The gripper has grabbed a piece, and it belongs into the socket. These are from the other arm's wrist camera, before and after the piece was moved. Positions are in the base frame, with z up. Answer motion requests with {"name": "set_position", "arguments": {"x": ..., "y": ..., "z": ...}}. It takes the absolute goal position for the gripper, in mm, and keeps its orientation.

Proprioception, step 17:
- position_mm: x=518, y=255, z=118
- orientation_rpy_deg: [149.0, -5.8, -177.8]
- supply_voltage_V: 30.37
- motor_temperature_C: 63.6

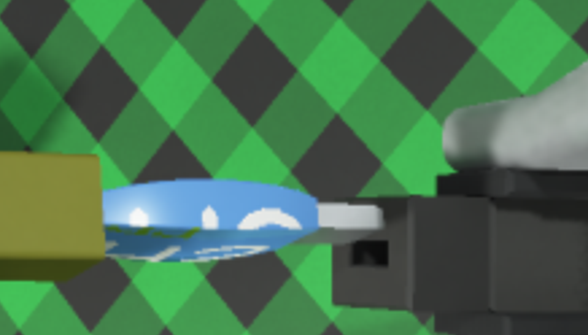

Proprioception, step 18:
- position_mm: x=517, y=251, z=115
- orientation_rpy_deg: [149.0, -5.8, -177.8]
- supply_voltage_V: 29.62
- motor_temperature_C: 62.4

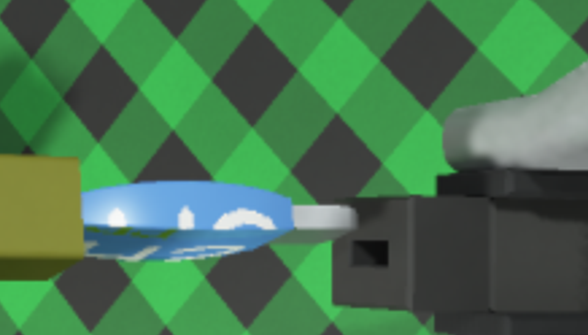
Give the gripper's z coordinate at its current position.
115 mm
